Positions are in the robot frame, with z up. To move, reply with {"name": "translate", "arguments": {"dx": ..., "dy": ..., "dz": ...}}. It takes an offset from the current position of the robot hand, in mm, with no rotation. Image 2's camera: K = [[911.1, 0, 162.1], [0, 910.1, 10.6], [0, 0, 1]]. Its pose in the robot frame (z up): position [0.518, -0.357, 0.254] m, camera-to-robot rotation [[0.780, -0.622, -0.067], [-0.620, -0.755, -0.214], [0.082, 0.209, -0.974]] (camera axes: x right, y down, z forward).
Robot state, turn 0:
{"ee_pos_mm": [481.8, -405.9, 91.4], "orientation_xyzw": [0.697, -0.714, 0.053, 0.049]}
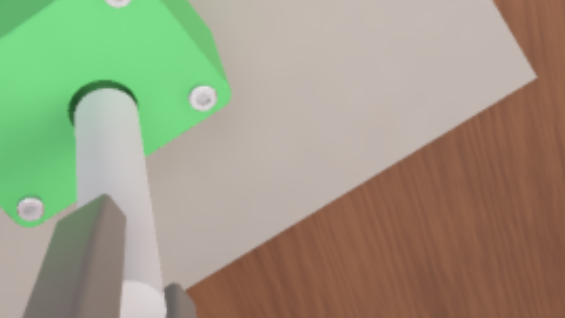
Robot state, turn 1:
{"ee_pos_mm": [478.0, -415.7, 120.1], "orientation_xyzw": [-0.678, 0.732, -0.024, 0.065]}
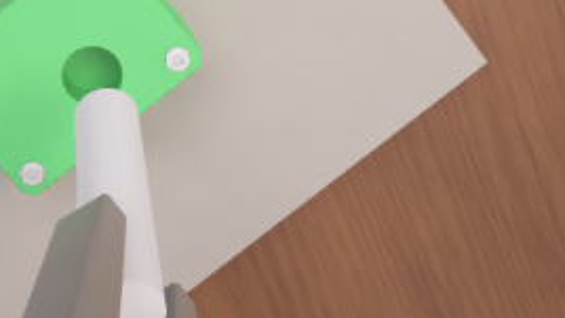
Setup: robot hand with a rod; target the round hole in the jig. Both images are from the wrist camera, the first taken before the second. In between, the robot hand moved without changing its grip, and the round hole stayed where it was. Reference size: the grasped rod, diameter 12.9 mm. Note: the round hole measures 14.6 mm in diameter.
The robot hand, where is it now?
[478.0, -415.7, 120.1]
